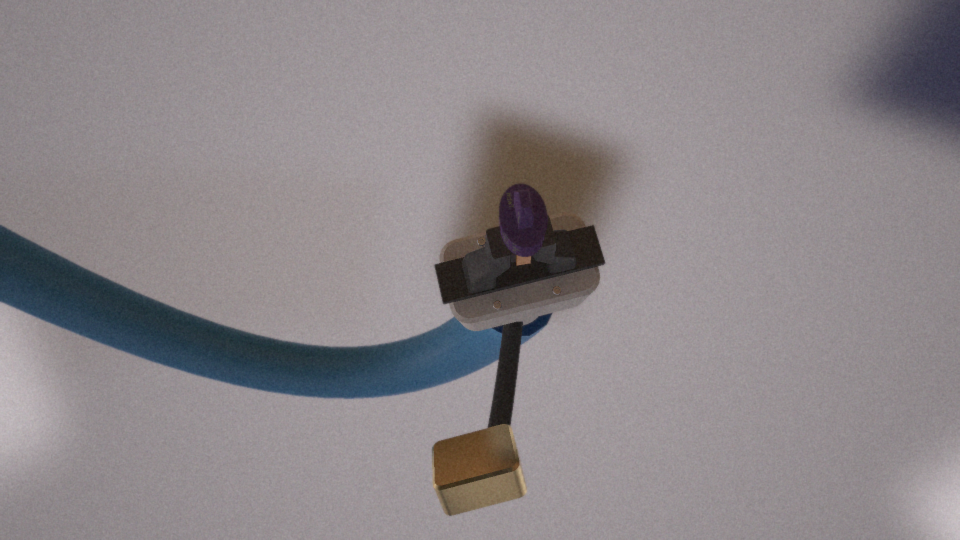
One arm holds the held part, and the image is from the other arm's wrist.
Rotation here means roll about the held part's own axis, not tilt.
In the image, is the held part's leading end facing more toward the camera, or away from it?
Toward

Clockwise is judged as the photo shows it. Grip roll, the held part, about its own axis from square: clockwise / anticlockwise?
Clockwise
